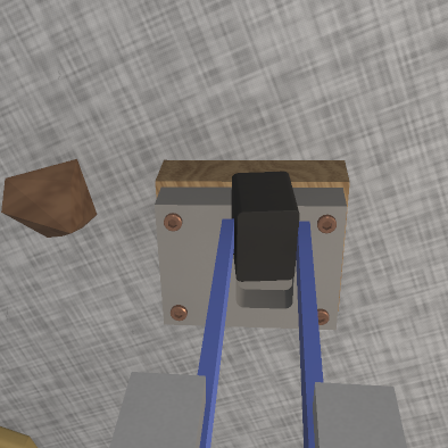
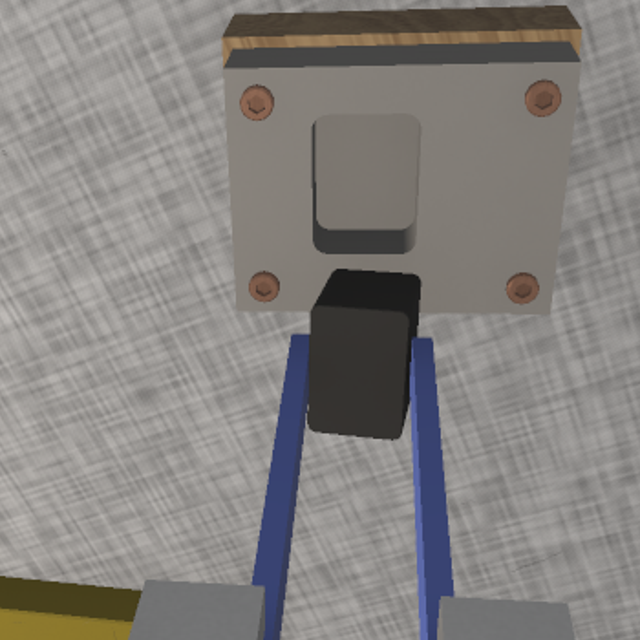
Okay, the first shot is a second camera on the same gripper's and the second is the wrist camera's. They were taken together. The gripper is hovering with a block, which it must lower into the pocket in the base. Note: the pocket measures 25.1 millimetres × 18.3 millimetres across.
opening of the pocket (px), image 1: (264, 275)
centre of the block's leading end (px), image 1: (259, 206)
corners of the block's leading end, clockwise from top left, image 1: (231, 172), (289, 170), (284, 237), (231, 239)
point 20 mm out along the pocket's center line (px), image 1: (263, 311)
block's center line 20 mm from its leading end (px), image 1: (266, 247)
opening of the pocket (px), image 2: (365, 186)
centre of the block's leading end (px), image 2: (372, 331)
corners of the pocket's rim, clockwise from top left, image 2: (311, 114), (422, 113), (415, 254), (312, 253)
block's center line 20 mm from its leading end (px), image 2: (356, 373)
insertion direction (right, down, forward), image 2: [0.12, -0.54, 0.83]
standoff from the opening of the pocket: 4 mm
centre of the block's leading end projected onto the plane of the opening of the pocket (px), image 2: (373, 321)
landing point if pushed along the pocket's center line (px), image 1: (259, 200)

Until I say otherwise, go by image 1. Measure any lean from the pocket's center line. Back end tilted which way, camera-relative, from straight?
Away from the camera.

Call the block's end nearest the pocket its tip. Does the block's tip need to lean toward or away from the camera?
It needs to lean away from the camera.

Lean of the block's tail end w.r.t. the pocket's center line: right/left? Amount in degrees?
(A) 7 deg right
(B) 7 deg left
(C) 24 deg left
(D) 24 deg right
A

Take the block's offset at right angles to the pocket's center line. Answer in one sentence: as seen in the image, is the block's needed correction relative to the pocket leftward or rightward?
Its needed correction is rightward.

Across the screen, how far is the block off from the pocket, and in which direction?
3 mm to the left

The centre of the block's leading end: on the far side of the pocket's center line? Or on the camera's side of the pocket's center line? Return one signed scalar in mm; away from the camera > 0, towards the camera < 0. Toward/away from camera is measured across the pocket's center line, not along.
-26

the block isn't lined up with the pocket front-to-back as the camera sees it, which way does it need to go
back, away from the camera

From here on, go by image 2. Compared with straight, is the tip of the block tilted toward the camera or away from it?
The tip is tilted 8° away from the camera.
